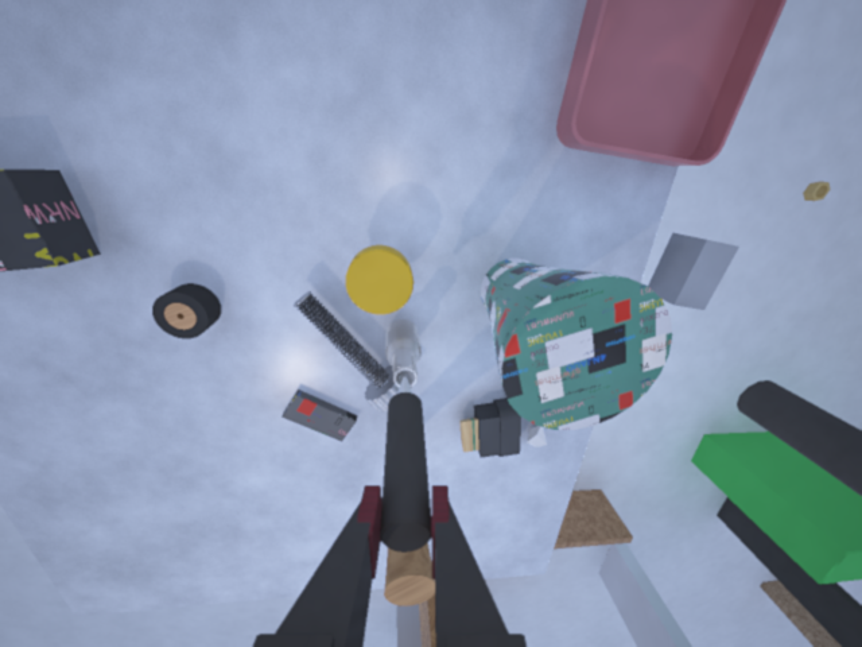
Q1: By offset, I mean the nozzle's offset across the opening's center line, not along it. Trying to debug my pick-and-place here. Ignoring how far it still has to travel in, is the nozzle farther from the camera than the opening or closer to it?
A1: Closer
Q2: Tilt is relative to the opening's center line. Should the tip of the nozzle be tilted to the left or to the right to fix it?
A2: The tip should be tilted to the left.
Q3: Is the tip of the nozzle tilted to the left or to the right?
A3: The tip is tilted to the right.
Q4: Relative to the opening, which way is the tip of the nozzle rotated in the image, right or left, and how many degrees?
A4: Right, 2 degrees
